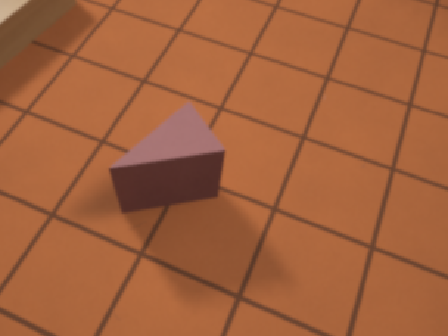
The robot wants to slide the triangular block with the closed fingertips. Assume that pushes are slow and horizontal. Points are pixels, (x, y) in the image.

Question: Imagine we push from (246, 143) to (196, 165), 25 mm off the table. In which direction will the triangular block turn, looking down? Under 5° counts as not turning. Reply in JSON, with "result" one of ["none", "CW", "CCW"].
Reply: {"result": "CW"}
